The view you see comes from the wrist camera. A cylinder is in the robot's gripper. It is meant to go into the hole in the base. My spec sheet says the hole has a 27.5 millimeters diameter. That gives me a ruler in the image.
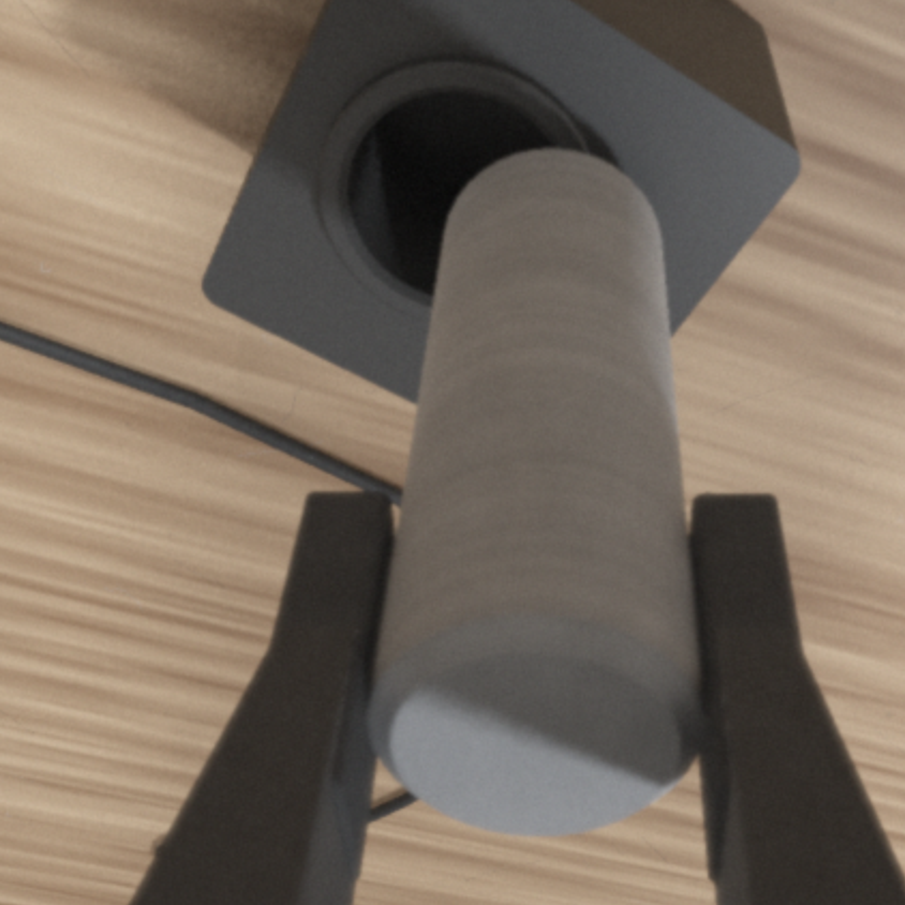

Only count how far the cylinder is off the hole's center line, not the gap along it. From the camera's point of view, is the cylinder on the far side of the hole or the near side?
The far side

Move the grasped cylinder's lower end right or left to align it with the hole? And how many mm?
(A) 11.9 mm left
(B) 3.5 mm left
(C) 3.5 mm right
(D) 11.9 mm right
A

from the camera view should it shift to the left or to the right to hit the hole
to the left

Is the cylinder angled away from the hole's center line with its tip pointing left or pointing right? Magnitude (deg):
0°

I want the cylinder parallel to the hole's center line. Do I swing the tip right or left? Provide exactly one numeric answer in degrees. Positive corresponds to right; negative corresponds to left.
0
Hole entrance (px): [459, 206]
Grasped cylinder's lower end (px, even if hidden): [553, 246]
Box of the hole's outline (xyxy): [346, 95, 570, 304]
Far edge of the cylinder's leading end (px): [543, 324]
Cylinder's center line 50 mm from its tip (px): [544, 505]
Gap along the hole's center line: 1.9 mm
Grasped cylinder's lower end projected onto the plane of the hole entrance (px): [553, 238]
